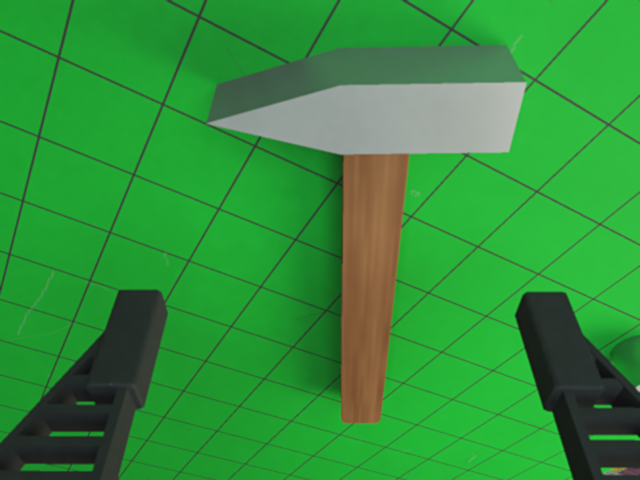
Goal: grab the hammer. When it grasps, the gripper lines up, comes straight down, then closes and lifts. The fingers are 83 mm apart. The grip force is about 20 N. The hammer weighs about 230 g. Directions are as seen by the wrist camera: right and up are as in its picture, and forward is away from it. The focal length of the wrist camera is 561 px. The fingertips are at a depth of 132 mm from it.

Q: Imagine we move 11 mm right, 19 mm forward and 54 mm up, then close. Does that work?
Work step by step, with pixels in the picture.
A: Open fingertips: (227, 94) and (535, 95)
Their height above the table: 9 mm
Way in: a finger hits the hammer at (221, 125).
Answer: No
